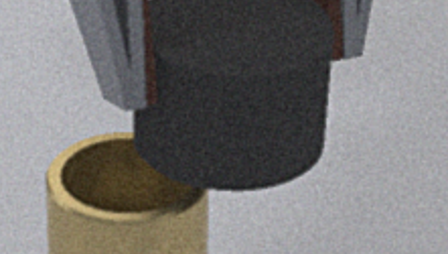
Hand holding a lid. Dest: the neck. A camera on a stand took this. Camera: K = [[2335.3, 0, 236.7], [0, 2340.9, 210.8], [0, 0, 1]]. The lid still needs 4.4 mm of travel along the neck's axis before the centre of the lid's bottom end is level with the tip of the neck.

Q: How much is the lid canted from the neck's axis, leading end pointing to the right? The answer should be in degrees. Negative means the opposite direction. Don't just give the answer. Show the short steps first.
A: Leading end at (228, 139)
10 mm back along its center line: (231, 79)
If it were straight, that would be at (229, 80)
The difference has a component of 2.1 px to the right
At about 7.05 px/mm, that's 2.1 / 7.05 = 0.3 mm
Its upper end leans asin(0.3 / 10) = 2° that way, so its leading end points to the left
Answer: -2
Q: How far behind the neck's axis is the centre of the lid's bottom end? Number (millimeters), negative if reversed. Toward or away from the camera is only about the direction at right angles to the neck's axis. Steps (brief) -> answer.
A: Leading end at (228, 139), neck at (127, 174)
Gap along the axis ≈ 4.4 mm
Pushed straight on, it lands at (227, 164)
Its miss has a component of 11.0 px away from the viewer
Scale that way ≈ 3.89 px/mm
Offset = 11.0 / 3.89 = 2.8 mm
Answer: +2.8
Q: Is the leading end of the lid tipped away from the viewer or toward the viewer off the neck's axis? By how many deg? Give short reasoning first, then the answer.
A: If it were straight, the lid would be seen about 57° from end-on
It's seen about 58° from end-on
Its upper end leans 58 - 57 = 1° away from the viewer, so its leading end points toward the viewer
Answer: 1° toward
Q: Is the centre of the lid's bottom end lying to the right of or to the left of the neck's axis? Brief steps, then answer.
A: Leading end at (228, 139), neck at (127, 174)
Gap along the axis ≈ 4.4 mm
Pushed straight on, it lands at (227, 164)
Its miss has a component of 100.2 px to the right
Scale that way ≈ 6.92 px/mm
Offset = 100.2 / 6.92 = 14.5 mm
Answer: Right
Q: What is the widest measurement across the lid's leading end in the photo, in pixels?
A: 191
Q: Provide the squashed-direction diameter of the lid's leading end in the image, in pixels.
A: 102
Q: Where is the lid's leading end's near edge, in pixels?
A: (229, 192)
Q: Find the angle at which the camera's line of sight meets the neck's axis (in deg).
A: 56
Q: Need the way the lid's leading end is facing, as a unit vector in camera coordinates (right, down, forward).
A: [-0.05, 0.83, 0.56]
